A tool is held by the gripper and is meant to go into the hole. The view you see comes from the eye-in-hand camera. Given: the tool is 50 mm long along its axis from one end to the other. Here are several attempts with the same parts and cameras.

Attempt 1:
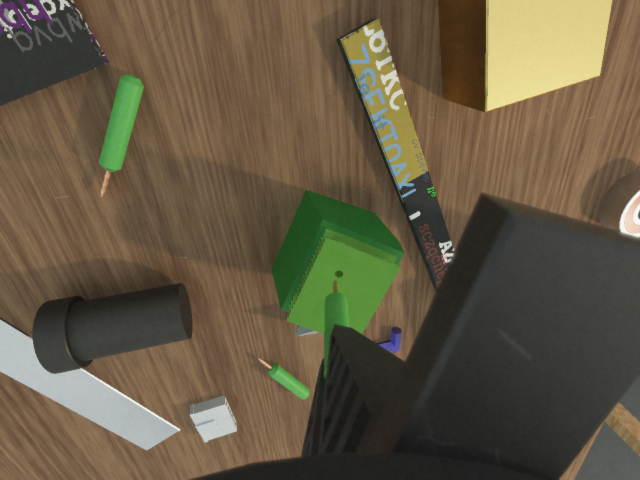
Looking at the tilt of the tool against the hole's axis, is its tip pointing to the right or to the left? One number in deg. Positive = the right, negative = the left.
1
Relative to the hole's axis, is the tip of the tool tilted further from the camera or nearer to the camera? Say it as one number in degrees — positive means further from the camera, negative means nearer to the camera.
-2
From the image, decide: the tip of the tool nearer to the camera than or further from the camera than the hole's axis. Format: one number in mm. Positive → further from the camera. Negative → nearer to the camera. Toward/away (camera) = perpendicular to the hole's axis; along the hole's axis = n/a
0
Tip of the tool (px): (335, 280)
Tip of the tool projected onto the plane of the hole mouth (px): (334, 273)
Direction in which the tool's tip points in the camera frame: [0.01, -0.44, 0.90]

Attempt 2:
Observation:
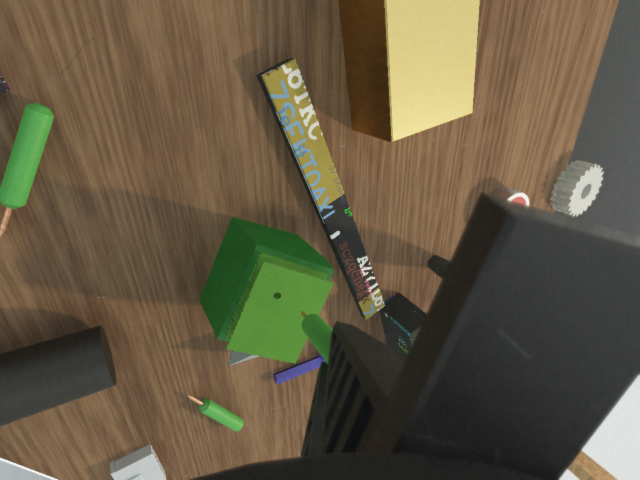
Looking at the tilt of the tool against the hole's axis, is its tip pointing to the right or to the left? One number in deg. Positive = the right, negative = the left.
-6
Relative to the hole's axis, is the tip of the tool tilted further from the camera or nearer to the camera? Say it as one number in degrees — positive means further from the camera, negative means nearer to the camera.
10
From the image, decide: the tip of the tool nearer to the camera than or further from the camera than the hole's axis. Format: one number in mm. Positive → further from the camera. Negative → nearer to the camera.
4
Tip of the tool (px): (301, 311)
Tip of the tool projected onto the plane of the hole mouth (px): (295, 297)
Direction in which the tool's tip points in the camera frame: [-0.32, -0.14, 0.94]

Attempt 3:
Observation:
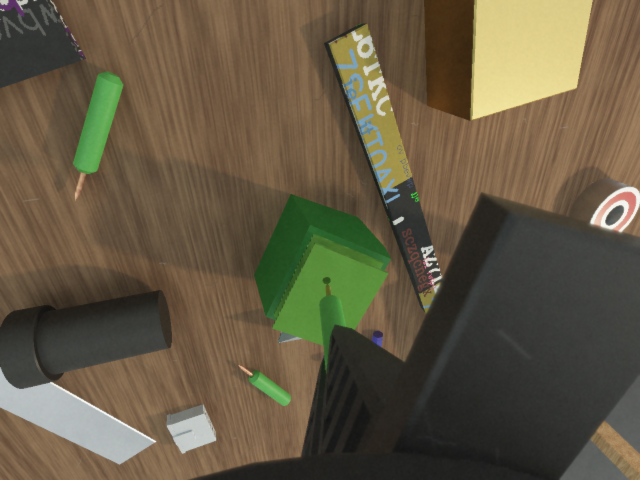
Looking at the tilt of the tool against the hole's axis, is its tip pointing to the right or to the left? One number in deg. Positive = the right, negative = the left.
0
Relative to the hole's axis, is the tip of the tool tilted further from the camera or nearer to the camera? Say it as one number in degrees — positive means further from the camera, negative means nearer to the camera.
0
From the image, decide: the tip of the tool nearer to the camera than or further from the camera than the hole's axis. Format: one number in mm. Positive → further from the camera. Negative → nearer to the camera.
0
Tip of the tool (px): (327, 283)
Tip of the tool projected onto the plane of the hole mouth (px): (326, 280)
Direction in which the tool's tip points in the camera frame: [-0.07, -0.40, 0.91]

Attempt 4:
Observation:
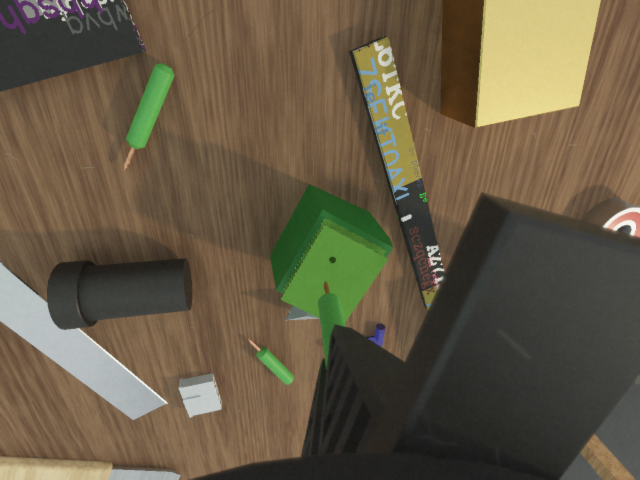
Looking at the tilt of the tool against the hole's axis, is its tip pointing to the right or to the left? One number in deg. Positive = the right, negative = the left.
-6
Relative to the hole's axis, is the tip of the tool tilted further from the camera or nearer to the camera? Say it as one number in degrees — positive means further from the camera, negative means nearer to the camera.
-3
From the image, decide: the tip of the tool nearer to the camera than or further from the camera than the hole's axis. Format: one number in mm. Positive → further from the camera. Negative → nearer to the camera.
-1
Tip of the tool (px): (325, 281)
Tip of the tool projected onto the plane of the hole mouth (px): (326, 257)
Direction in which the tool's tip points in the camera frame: [-0.09, -0.43, 0.90]

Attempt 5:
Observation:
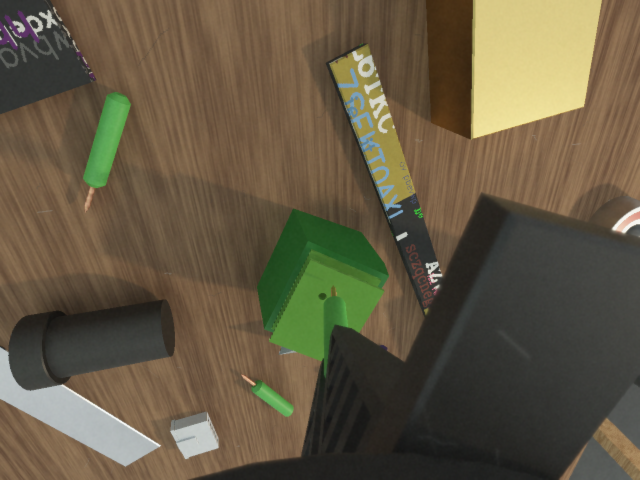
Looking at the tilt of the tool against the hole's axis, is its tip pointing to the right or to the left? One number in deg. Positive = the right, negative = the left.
0
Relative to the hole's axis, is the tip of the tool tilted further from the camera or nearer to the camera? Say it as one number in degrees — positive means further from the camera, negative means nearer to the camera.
0
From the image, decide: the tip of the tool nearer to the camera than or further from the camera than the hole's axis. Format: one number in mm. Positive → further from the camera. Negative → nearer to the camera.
-5
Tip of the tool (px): (333, 285)
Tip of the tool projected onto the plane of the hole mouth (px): (333, 283)
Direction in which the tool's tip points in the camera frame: [-0.01, -0.39, 0.92]

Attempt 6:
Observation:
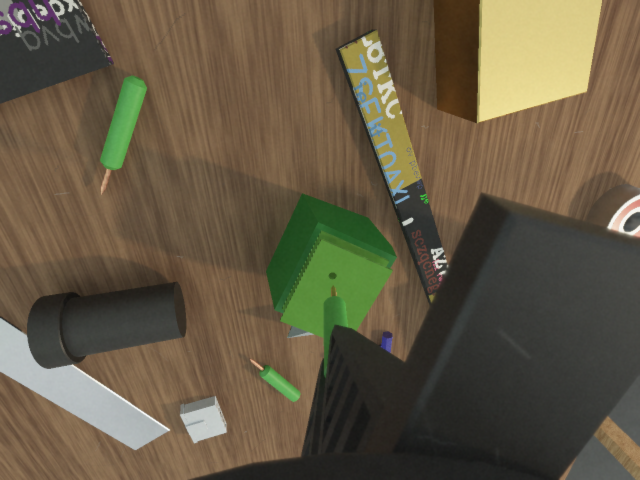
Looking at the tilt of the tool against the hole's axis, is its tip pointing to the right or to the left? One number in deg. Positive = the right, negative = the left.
0
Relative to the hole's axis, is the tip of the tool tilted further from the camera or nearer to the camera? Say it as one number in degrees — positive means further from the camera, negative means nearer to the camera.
0
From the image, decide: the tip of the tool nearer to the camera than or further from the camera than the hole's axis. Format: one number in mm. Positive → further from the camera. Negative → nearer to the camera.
0
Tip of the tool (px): (333, 285)
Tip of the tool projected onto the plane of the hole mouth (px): (332, 275)
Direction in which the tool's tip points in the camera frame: [-0.01, -0.39, 0.92]

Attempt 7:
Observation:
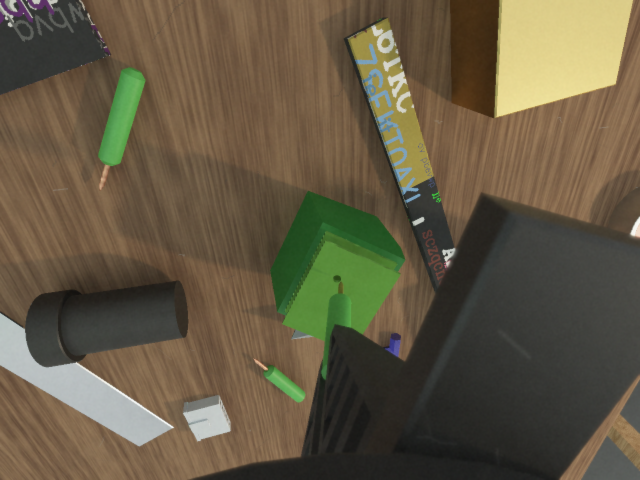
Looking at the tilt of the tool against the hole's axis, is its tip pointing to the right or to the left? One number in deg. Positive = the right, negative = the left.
2
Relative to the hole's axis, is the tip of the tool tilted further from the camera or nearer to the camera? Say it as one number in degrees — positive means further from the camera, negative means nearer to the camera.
-1
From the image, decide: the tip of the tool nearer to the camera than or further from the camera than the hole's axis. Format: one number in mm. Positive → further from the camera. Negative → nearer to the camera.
0
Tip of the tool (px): (341, 281)
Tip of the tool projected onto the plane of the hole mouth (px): (341, 279)
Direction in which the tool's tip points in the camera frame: [0.07, -0.42, 0.90]

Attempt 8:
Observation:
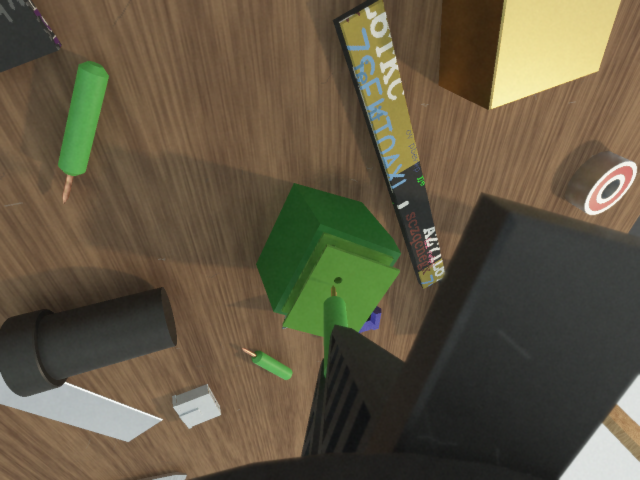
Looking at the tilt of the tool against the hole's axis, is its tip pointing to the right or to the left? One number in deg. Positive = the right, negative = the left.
5
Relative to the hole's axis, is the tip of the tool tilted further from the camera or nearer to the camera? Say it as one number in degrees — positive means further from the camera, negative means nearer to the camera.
11
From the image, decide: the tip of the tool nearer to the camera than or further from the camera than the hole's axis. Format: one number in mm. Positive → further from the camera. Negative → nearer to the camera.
2
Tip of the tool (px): (333, 285)
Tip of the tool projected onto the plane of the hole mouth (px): (333, 285)
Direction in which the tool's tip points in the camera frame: [-0.01, -0.39, 0.92]
